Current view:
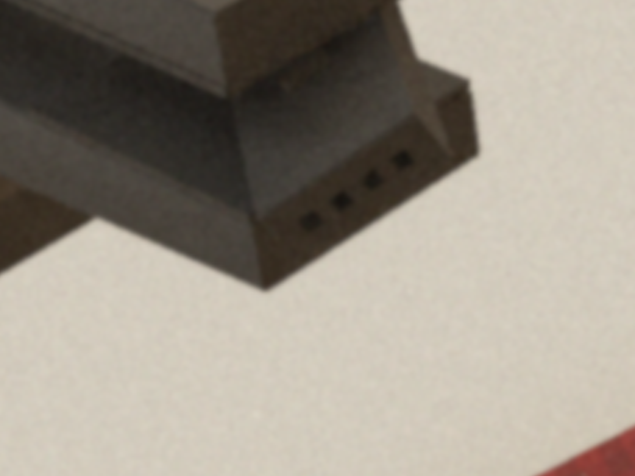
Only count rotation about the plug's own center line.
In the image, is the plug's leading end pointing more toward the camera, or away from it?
Toward
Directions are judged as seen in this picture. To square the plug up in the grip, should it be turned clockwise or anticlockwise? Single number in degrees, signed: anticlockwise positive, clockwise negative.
-27
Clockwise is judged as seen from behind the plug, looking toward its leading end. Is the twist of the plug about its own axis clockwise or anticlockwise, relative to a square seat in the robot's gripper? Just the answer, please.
Clockwise
